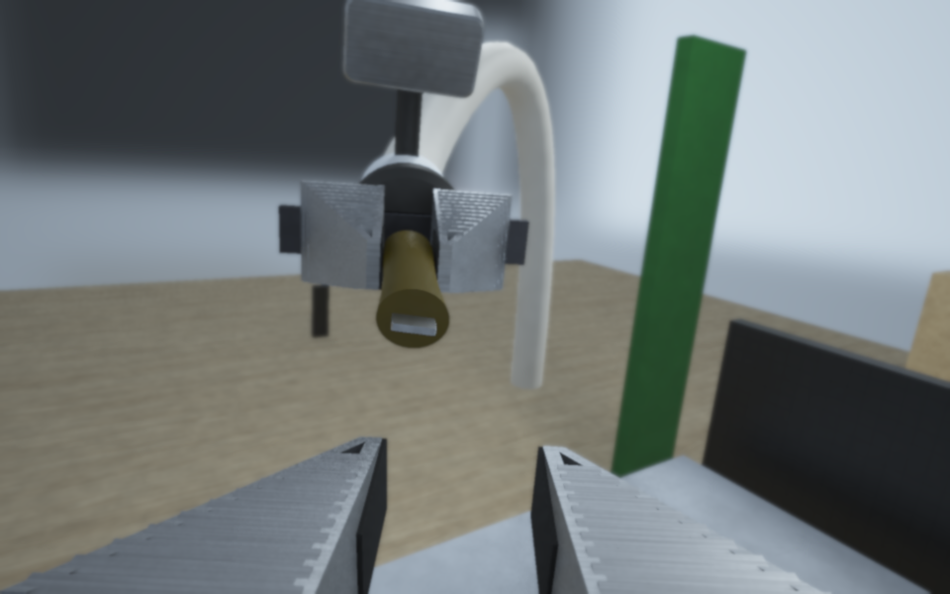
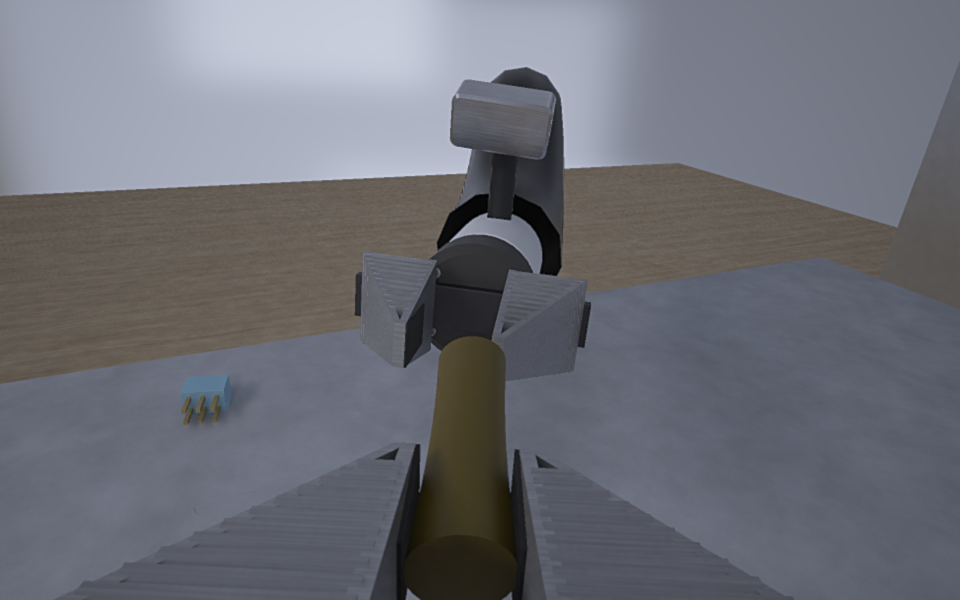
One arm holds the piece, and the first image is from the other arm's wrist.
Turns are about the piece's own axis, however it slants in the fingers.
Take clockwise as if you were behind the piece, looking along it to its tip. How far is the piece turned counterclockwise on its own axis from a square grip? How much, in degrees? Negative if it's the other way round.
+6

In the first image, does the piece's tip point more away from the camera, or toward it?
toward

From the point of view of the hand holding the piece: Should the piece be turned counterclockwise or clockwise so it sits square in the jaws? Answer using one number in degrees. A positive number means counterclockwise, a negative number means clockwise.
-6
